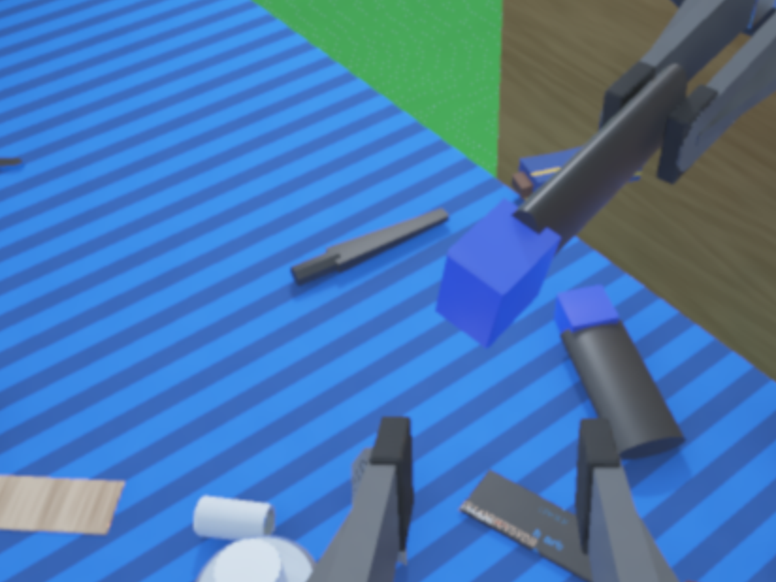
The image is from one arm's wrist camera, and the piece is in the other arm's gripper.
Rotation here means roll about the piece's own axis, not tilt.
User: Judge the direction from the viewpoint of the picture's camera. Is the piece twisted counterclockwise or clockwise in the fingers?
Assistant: clockwise
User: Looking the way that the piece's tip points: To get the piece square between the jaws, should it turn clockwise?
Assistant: yes
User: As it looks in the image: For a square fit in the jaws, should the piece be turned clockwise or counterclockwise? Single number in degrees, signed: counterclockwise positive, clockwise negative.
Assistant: 13
